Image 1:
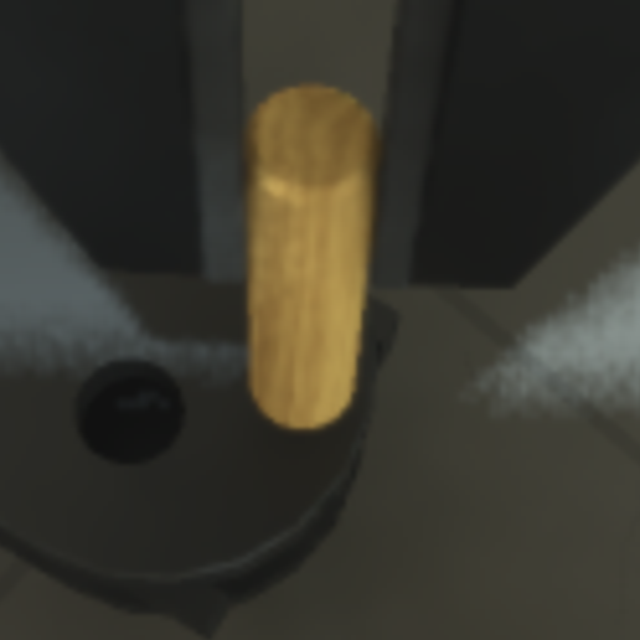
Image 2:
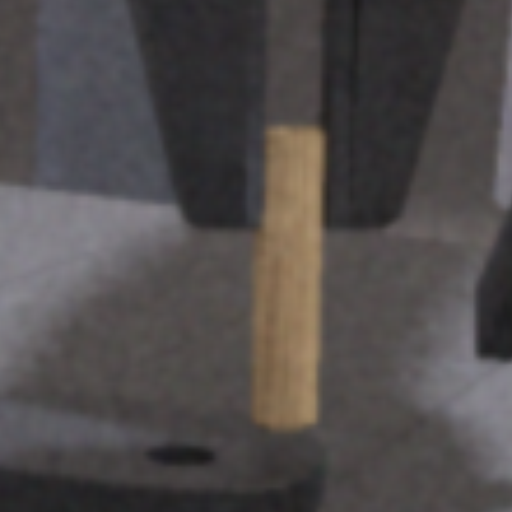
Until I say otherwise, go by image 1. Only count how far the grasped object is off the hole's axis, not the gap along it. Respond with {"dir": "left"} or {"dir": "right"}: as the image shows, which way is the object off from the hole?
{"dir": "right"}

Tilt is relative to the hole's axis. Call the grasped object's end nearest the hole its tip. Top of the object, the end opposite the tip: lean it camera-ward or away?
Camera-ward

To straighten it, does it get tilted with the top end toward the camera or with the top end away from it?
Top toward
